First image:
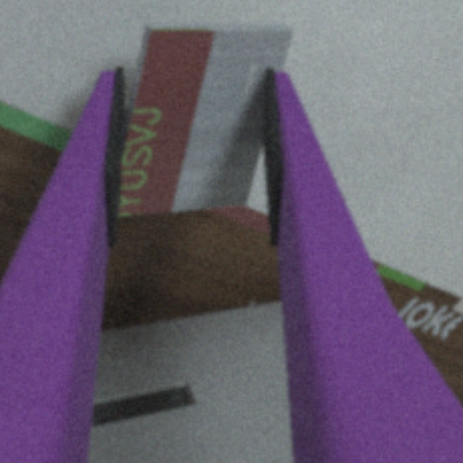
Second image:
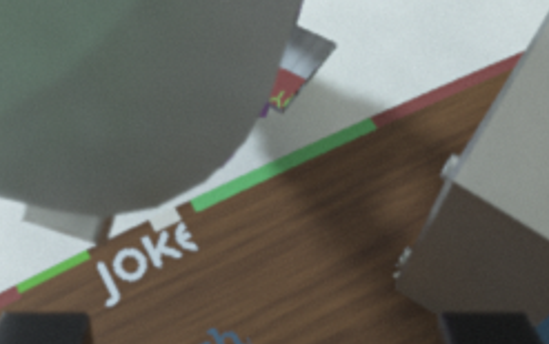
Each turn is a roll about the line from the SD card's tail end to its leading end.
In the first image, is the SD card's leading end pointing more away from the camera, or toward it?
Away
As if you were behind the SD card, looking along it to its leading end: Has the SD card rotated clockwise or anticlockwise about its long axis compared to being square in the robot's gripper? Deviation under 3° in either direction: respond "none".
Anticlockwise
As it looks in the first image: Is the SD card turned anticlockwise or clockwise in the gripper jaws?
Anticlockwise
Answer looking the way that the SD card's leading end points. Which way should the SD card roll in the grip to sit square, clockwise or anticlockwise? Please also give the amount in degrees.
Clockwise, 24°
